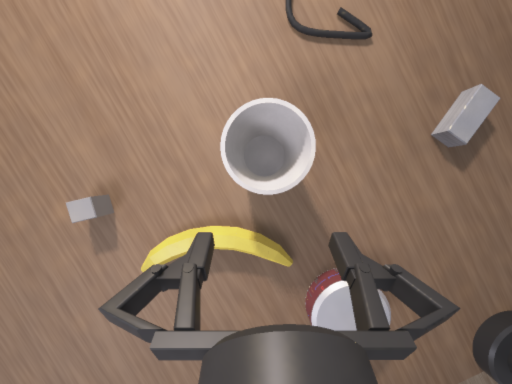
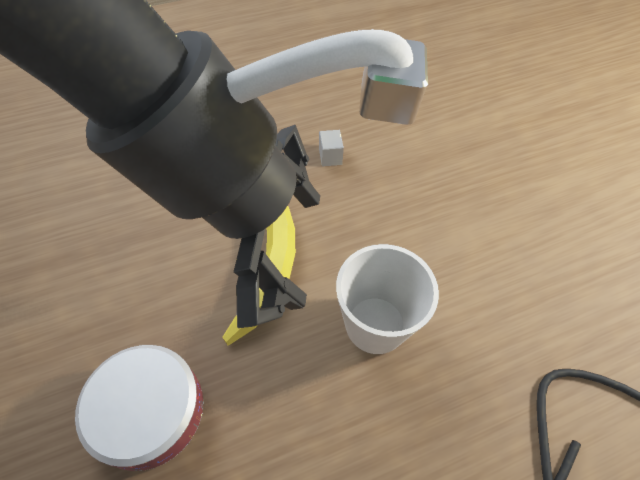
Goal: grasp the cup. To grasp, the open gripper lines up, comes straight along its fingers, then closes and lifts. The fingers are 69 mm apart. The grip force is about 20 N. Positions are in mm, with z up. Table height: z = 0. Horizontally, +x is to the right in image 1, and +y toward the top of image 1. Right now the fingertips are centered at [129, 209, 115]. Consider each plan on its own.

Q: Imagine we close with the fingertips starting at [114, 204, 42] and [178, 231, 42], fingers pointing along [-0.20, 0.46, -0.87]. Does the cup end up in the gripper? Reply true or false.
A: false

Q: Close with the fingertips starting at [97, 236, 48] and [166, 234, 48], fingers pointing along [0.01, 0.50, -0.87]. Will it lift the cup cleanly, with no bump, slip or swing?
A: No.

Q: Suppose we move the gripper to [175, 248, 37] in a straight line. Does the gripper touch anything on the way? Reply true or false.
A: true
